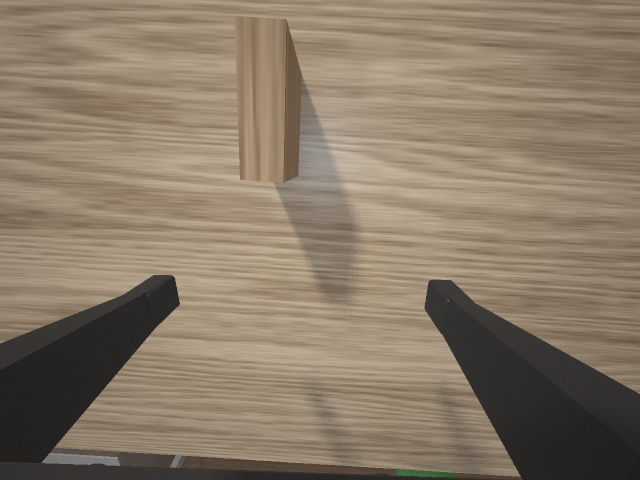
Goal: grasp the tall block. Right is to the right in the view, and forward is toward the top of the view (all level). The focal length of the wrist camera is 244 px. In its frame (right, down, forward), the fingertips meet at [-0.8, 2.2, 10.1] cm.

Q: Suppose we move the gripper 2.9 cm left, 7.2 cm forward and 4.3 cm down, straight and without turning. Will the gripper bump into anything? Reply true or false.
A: false
